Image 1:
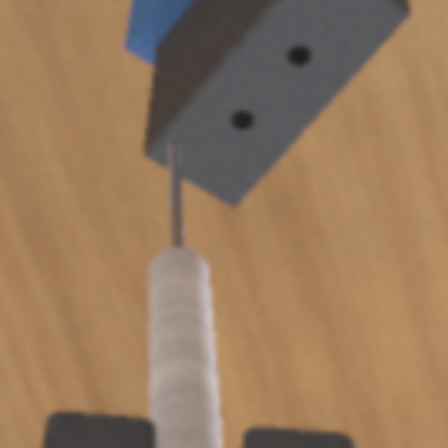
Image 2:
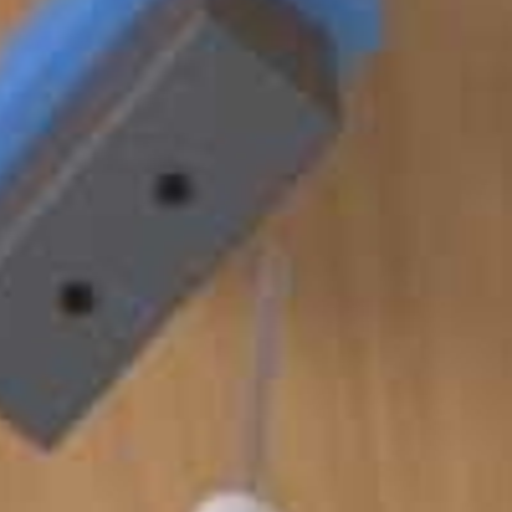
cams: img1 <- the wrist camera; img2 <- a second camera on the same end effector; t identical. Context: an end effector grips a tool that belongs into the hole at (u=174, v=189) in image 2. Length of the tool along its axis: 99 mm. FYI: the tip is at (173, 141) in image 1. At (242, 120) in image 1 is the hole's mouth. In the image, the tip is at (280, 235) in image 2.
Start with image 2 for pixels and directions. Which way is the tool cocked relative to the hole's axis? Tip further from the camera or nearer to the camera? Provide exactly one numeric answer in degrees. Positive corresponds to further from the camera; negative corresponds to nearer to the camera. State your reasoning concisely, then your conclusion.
If it were straight, the tool would be seen about 21° from end-on
It's seen about 34° from end-on
Its back end leans 34 - 21 = 13° further from the camera, so its tip points nearer to the camera
Final answer: -13
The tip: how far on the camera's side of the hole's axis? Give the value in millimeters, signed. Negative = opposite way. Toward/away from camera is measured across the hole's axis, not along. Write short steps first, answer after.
Image 2: tip at (280, 235), hole at (174, 189)
Image 1: tip at (173, 141), hole at (242, 120)
Let g be the gap along the axis, d the offset away from image 2's camera, and s the offset to the right in image 2
s ≈ 9.3 mm
In image 2 it looks 3.3 mm out along the axis: 0.34 g + 0.94 d - 0.06 s = 3.3
In image 1 it looks 3.3 mm out along the axis: 0.59 g - 0.81 d + 0.09 s = 3.3
Solving: g = 6.6 mm, d = 1.7 mm
Final answer: -1.7
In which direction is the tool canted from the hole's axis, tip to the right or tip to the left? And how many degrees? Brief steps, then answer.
Tip at (280, 235)
30 mm back along its center line: (249, 457)
If it were straight, that would be at (288, 380)
The difference has a component of 38.5 px to the left
At about 13.39 px/mm, that's 38.5 / 13.39 = 2.9 mm
Its back end leans asin(2.9 / 30) = 6° that way, so its tip points to the right
Final answer: 6° right
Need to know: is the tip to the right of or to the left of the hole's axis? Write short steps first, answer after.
Tip at (280, 235), hole at (174, 189)
Gap along the axis ≈ 6.6 mm
Pushed straight in, it lands at (279, 209)
Its miss has a component of 104.6 px to the right
Scale that way ≈ 11.26 px/mm
Offset = 104.6 / 11.26 = 9.3 mm
Final answer: right
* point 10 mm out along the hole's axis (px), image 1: (241, 163)
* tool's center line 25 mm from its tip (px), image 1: (176, 221)
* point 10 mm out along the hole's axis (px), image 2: (171, 229)
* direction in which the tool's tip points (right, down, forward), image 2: [0.16, -0.49, 0.86]
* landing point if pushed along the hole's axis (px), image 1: (176, 113)
